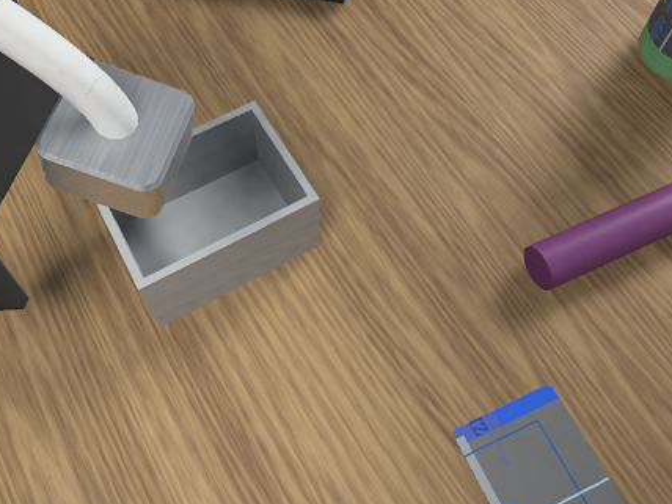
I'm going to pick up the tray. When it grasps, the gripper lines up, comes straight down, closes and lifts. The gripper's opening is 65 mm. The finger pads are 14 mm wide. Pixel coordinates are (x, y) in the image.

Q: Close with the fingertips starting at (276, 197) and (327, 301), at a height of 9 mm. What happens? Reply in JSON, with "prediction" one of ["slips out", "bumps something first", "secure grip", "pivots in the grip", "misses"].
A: {"prediction": "bumps something first"}
